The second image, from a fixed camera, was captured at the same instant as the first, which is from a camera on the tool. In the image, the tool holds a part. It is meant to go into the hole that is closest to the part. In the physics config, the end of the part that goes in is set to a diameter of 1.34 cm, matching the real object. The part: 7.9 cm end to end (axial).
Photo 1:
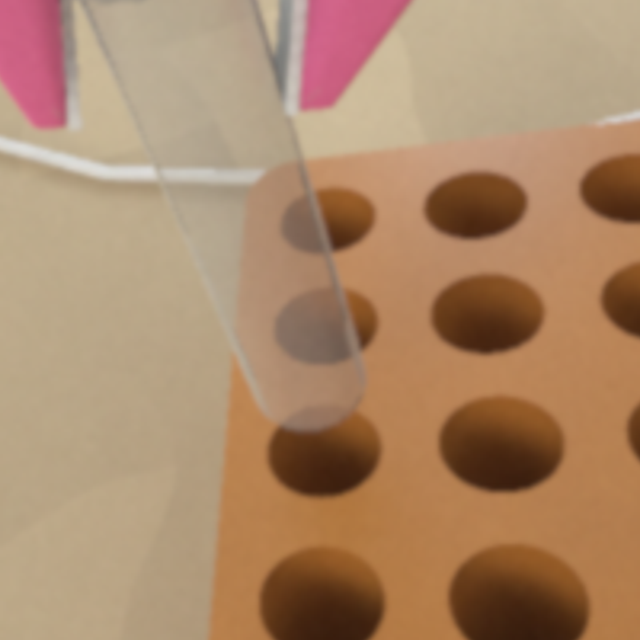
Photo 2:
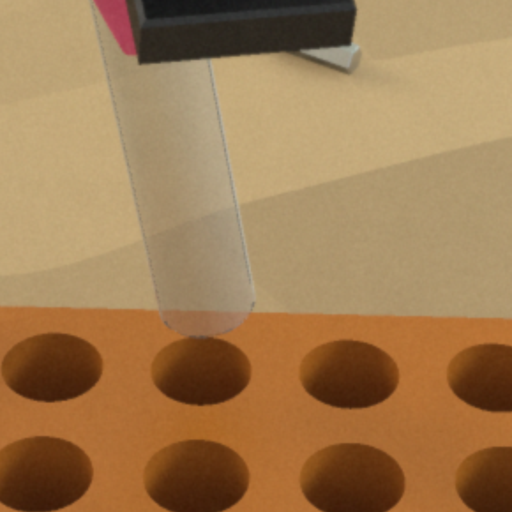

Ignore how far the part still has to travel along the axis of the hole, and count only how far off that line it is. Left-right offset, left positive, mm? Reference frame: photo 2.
-1 mm
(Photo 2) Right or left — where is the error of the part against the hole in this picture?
Right
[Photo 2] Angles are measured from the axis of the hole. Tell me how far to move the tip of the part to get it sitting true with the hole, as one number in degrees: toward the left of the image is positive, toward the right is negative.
10°
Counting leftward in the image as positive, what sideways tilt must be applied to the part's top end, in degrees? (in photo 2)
-10°
